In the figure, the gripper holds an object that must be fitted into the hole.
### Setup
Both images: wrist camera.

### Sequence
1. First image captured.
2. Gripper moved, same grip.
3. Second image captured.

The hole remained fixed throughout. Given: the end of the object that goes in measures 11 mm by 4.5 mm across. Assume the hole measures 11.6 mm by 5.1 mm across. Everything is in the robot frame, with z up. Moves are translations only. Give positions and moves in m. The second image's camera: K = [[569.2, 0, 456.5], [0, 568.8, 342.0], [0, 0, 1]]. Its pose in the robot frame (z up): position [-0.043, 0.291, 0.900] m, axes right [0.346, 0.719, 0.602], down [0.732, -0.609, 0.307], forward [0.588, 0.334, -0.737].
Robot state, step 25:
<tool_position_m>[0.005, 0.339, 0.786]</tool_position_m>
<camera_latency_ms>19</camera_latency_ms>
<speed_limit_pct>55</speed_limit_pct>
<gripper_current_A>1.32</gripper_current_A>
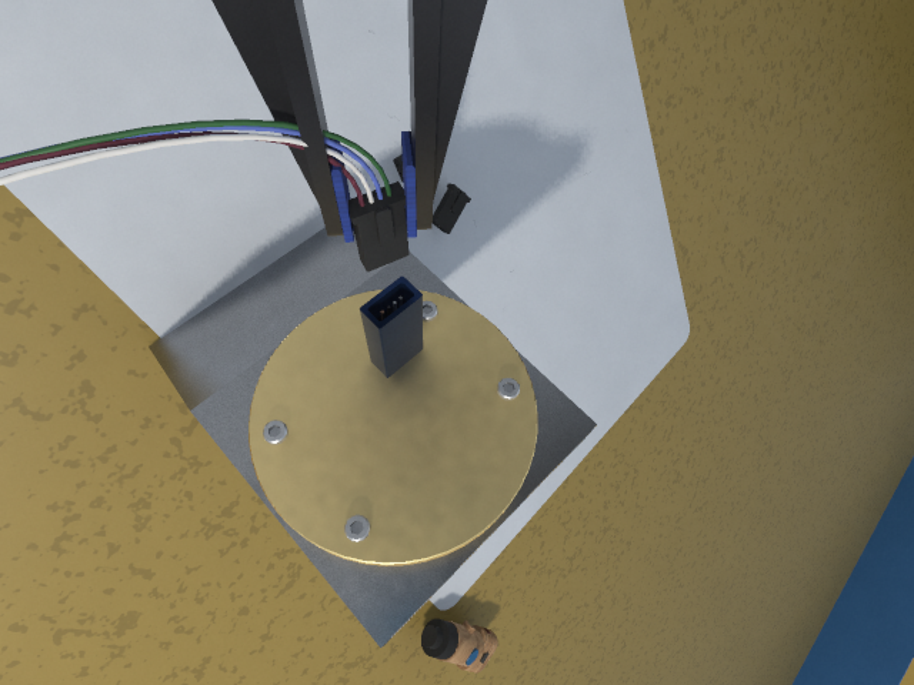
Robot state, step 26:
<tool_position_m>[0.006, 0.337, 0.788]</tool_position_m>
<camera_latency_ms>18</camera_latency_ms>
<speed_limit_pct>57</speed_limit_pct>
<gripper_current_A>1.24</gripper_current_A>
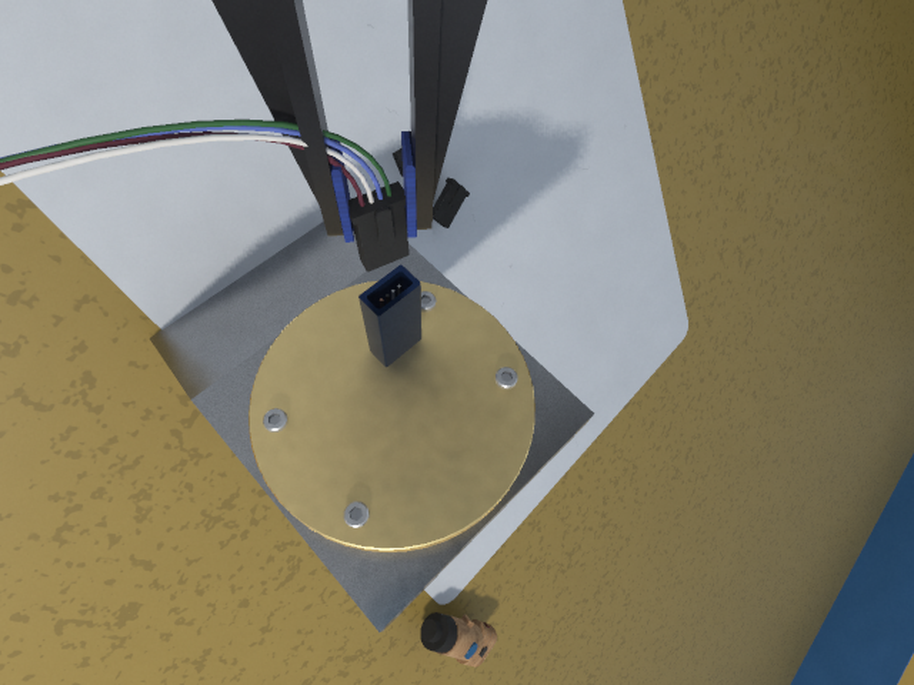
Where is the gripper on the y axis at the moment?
0.337 m

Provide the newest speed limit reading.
57%
